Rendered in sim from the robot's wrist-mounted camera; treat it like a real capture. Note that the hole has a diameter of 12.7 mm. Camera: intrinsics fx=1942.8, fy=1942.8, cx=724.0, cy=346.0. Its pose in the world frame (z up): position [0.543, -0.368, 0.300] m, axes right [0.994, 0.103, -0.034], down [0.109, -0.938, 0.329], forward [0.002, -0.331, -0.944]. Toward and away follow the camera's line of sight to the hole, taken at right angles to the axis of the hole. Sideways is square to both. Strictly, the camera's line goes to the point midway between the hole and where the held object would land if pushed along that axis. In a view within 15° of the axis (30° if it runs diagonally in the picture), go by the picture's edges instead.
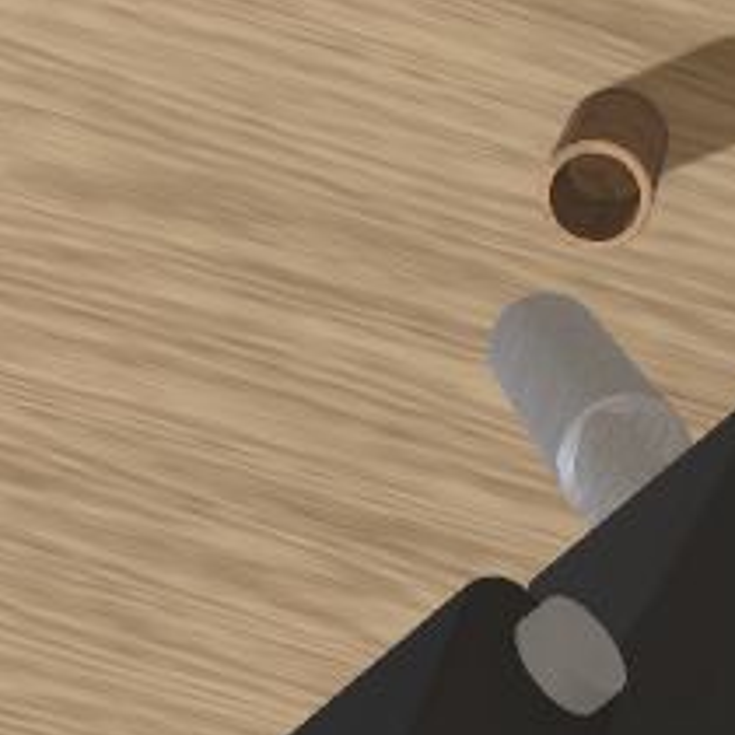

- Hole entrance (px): (594,197)
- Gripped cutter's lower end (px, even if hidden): (543,345)
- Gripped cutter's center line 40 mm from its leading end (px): (631,468)
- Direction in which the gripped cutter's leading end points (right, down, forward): [-0.27, -0.26, 0.93]
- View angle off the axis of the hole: 16°
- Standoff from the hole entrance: 70.1 mm
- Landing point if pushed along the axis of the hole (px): (605,177)

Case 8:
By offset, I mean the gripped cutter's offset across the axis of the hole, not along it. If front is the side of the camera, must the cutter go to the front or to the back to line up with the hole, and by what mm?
To the back, 3.2 mm.

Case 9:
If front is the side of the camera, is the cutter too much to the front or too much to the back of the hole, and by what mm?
Too much to the front, 3.2 mm.

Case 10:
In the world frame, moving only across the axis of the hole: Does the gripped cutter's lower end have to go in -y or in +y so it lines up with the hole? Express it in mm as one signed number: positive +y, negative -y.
-3.0

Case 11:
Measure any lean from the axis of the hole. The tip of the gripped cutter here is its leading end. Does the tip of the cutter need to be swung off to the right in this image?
Yes.

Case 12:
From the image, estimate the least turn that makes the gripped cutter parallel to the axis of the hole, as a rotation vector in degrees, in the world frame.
[5, -17, 0]

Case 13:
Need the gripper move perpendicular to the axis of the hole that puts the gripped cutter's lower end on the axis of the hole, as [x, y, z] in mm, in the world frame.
[-1.2, -3.0, 0.0]

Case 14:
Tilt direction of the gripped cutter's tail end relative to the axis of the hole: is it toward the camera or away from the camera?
Toward

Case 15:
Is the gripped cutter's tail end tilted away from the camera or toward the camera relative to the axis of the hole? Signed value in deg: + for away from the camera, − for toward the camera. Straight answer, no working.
-10

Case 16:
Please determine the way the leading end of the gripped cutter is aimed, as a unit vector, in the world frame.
[-0.30, -0.09, -0.95]
